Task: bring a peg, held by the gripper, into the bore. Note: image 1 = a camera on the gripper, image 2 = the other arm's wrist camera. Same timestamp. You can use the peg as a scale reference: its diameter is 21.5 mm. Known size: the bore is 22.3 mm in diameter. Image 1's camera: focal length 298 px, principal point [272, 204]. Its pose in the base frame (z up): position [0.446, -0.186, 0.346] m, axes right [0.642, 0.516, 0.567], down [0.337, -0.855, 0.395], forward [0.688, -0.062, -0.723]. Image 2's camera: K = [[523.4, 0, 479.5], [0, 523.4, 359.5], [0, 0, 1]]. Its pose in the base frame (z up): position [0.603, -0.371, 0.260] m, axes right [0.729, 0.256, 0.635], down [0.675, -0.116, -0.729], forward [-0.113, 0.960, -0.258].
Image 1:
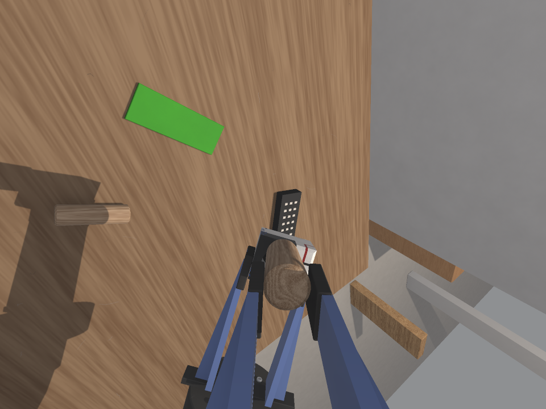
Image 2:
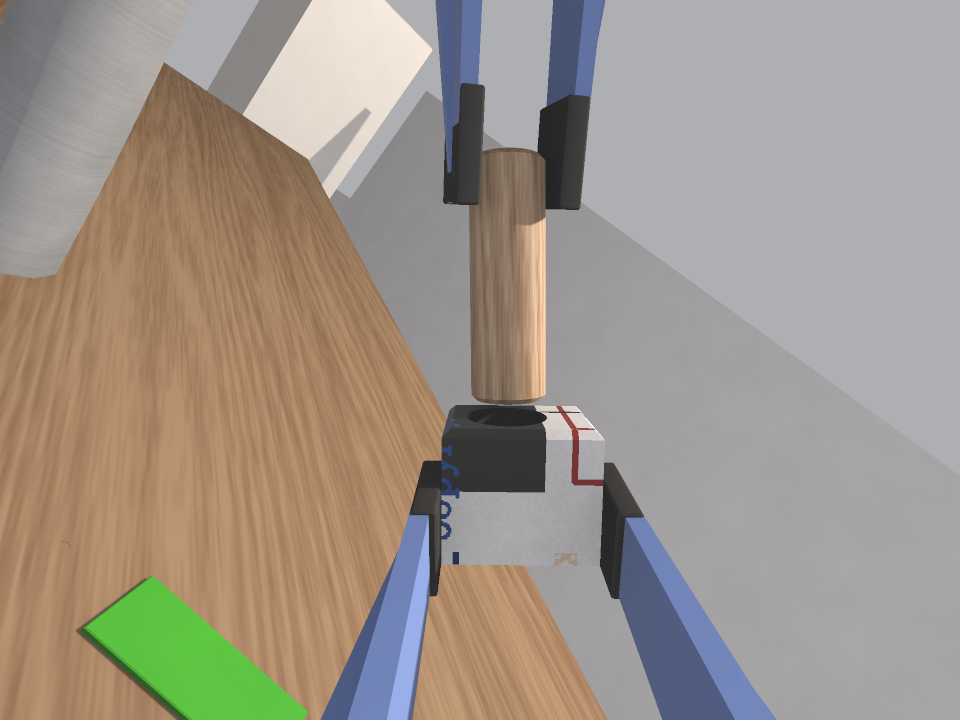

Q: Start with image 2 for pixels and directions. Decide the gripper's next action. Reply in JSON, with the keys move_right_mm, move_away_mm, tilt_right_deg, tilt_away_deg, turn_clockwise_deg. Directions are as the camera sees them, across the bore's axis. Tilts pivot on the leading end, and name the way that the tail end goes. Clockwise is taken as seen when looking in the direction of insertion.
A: {"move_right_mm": -0.4, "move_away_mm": -8.7, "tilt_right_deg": 1, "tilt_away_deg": -1, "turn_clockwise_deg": 0}

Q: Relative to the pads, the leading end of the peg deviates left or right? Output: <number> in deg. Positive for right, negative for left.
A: +1
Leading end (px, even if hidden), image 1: [282, 254]
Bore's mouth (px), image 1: [277, 264]
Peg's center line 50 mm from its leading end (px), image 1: [285, 276]
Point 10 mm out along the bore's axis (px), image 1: [277, 269]
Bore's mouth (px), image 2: [506, 416]
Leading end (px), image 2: [508, 398]
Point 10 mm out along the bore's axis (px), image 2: [507, 380]
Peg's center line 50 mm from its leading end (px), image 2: [507, 223]
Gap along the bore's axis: 3.2 mm
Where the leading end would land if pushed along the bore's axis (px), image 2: [508, 409]
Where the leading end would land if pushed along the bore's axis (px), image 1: [282, 253]
